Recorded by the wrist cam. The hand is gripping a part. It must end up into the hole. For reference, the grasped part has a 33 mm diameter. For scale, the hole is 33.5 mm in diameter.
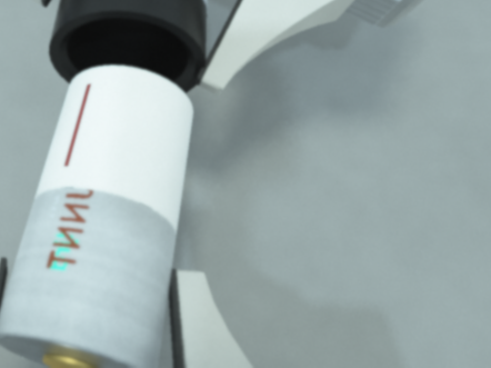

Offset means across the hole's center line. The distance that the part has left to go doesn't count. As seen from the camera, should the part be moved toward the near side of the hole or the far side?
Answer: near

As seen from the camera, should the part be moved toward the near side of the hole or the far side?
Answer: near

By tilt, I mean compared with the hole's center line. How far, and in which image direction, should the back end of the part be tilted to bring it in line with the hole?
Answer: 5° to the right

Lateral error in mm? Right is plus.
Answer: 2 mm
